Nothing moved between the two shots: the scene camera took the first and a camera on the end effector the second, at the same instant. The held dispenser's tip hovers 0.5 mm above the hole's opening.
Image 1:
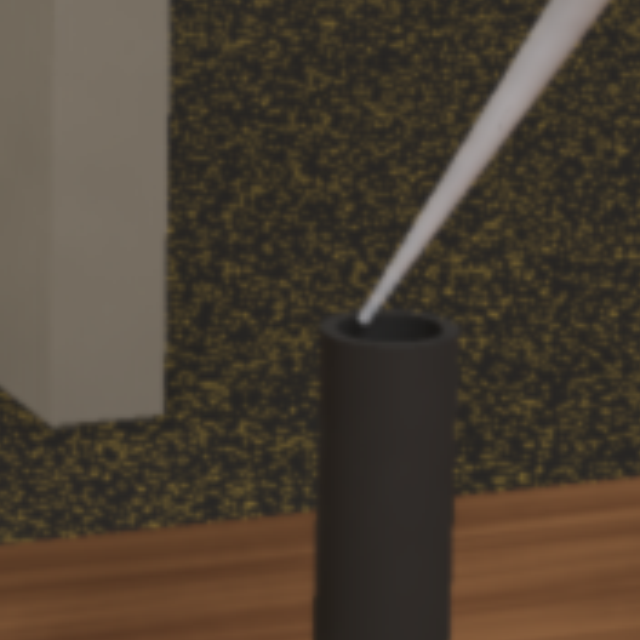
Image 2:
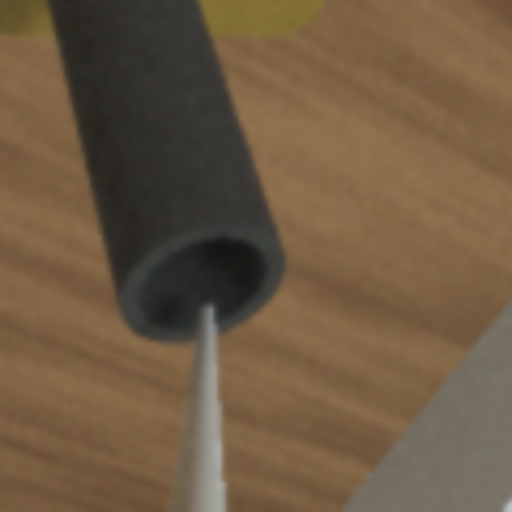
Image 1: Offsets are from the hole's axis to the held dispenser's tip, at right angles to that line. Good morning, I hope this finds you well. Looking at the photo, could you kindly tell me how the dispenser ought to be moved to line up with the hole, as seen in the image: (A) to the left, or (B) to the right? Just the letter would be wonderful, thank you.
B
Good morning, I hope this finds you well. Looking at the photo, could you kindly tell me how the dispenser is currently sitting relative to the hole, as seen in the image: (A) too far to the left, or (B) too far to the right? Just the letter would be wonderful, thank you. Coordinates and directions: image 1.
A
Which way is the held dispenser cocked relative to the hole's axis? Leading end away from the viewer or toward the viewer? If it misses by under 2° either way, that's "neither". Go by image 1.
Toward
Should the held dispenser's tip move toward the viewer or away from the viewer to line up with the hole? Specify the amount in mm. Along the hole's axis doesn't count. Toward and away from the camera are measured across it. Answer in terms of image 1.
0.9 mm toward
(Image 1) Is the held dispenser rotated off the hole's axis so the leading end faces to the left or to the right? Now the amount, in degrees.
32° left
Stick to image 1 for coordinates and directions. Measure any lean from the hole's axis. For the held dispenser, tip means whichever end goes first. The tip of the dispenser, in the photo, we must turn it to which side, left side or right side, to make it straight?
right
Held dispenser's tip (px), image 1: x=362, y=321
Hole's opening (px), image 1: x=389, y=328
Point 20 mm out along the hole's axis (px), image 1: x=394, y=157
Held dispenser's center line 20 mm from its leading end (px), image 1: x=460, y=176
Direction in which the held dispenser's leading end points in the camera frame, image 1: [-0.53, 0.82, 0.21]
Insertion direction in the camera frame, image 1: [0.00, 0.96, 0.27]
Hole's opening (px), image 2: x=203, y=284
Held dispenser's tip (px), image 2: x=206, y=311
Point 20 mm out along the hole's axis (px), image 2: x=263, y=493
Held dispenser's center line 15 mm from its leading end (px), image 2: x=202, y=399
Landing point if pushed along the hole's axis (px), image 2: x=205, y=307
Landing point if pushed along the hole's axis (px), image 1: x=362, y=325
